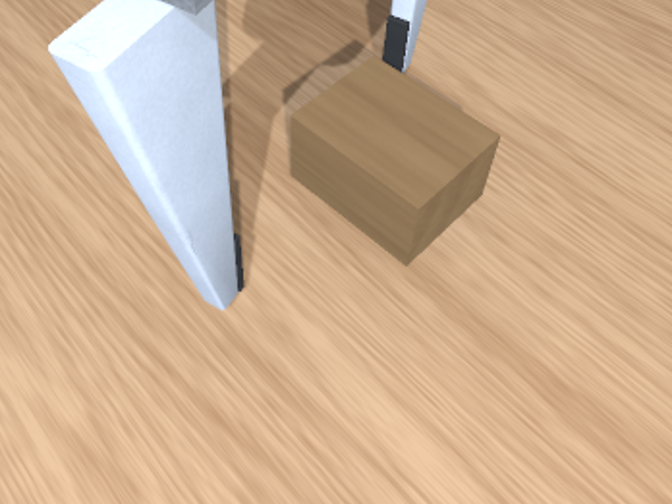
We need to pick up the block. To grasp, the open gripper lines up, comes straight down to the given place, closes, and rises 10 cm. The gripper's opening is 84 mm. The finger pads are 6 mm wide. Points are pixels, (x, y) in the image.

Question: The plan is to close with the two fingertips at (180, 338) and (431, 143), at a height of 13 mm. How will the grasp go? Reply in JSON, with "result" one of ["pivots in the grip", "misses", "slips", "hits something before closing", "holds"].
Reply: {"result": "hits something before closing"}
